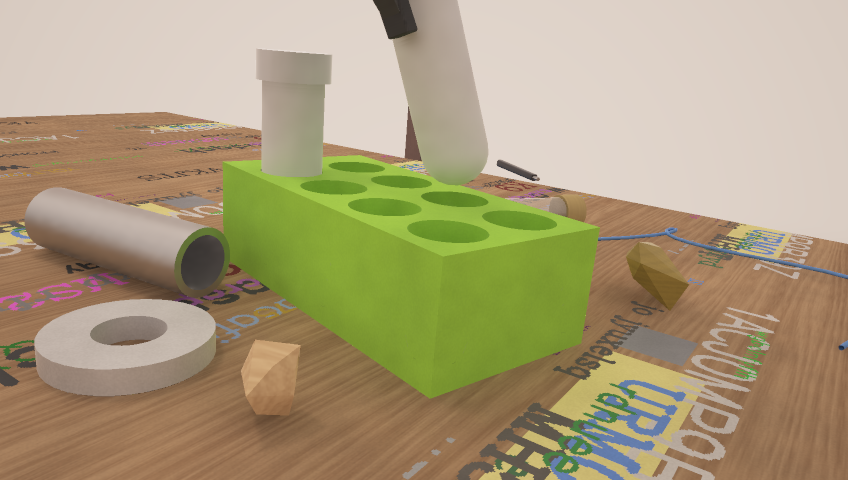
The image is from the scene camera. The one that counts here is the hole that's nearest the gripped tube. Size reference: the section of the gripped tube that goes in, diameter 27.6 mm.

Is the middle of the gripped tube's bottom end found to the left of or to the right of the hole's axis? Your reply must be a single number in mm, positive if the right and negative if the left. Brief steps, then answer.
Tip at (461, 183), hole at (454, 198)
Gap along the axis ≈ 7.4 mm
Pushed straight in, it lands at (460, 200)
Its miss has a component of 5.5 px to the right
Scale that way ≈ 2.41 px/mm
Offset = 5.5 / 2.41 = 2.3 mm
Answer: 2.3

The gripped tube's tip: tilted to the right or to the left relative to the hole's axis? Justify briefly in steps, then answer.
Tip at (461, 183)
50 mm back along its center line: (433, 60)
If it were straight, that would be at (474, 57)
The difference has a component of 39.8 px to the left
At about 2.57 px/mm, that's 39.8 / 2.57 = 15.5 mm
Its rear end leans asin(15.5 / 50) = 18° that way, so its tip points to the right
Answer: Right

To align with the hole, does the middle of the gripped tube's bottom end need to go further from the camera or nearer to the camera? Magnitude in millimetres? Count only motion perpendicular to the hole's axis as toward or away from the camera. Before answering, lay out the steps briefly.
Tip at (461, 183), hole at (454, 198)
Gap along the axis ≈ 7.4 mm
Pushed straight in, it lands at (460, 200)
Its miss has a component of 1.4 px nearer to the camera
Scale that way ≈ 0.52 px/mm
Offset = 1.4 / 0.52 = 2.7 mm
Answer: Further, 2.7 mm

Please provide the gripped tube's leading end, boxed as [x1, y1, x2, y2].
[455, 181, 468, 185]

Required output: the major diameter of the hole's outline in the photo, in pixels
67 px

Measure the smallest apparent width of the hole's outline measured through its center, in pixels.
15 px

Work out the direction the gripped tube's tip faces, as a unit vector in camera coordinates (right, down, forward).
[0.23, 0.93, 0.27]
